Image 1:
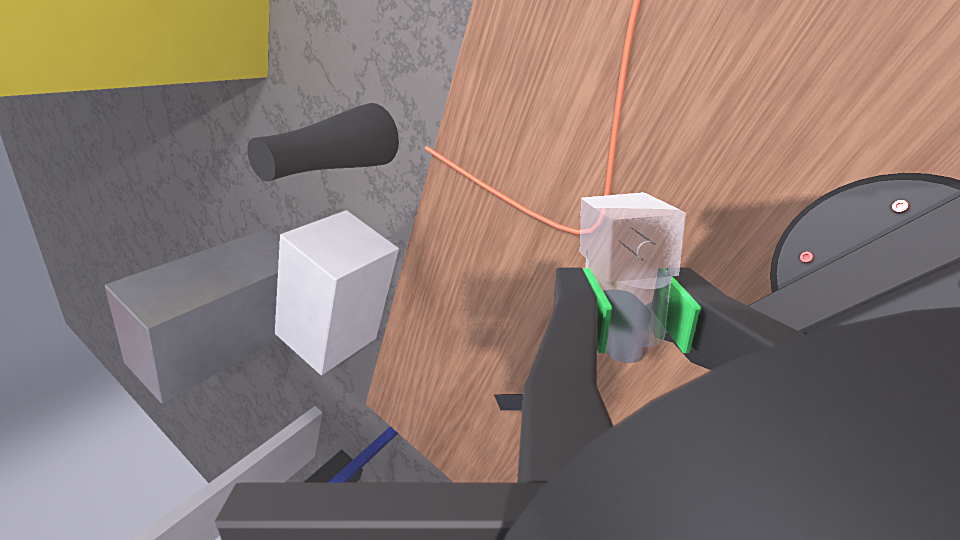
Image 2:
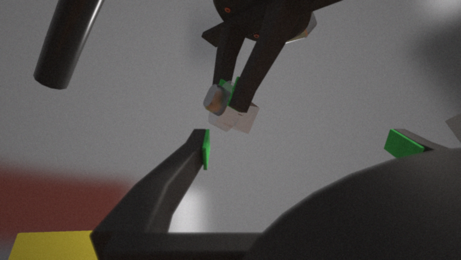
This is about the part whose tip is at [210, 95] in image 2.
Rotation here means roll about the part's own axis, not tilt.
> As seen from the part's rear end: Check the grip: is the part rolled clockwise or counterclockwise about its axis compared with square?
counterclockwise
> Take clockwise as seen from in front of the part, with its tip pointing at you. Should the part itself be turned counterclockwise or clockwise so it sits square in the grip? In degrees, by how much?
5° counterclockwise
